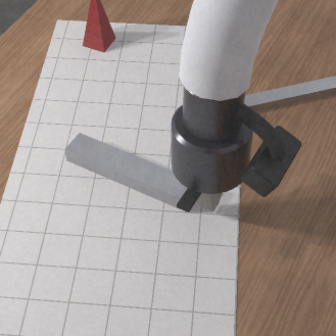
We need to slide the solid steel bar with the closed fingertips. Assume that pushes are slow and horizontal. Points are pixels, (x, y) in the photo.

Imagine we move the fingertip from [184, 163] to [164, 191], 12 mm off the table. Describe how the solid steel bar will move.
It slides, and turns clockwise by about 20° (seen from above).
